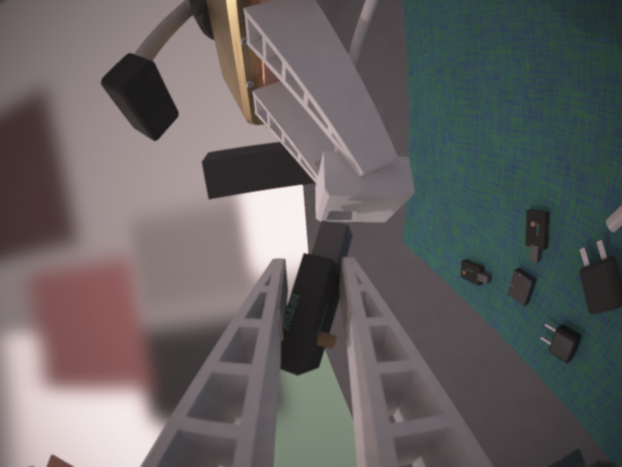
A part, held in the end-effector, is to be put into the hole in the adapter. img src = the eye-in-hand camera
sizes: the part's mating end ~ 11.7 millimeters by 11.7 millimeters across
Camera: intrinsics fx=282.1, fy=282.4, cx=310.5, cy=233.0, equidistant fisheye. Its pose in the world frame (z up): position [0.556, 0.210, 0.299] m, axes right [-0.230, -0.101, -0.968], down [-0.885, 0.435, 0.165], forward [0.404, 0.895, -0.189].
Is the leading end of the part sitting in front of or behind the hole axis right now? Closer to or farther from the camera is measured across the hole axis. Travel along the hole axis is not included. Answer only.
in front

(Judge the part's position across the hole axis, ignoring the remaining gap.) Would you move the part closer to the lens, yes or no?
No

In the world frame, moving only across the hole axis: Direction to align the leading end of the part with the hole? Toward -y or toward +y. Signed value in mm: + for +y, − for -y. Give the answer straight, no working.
6

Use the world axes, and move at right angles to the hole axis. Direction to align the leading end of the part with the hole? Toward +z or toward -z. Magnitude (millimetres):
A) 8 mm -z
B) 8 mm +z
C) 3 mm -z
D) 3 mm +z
C

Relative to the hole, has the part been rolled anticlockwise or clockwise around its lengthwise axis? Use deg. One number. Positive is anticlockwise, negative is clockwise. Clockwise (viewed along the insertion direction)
22

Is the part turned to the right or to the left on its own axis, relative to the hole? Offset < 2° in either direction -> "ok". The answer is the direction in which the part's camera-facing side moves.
left

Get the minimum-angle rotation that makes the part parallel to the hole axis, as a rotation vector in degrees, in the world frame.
[-3, -17, 2]

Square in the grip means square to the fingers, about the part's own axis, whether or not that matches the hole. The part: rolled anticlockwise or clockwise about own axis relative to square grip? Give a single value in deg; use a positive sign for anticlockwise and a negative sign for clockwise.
17

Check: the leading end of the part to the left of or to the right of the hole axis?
left

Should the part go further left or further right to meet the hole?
right

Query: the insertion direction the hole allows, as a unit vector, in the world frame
[0.96, -0.18, -0.20]

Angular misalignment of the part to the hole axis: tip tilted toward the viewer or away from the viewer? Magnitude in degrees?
3° away

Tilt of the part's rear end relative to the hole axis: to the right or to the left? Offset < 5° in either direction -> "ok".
left

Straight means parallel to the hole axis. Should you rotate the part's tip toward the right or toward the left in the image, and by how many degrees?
Toward the left, 17°
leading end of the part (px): [337, 227]
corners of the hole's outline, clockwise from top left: [329, 210], [358, 211], [351, 220], [325, 220]
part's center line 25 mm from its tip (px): [320, 286]
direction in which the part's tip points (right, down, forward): [0.28, -0.92, 0.27]
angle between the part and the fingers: 46°
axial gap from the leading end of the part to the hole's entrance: 7 mm
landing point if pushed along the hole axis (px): [336, 211]
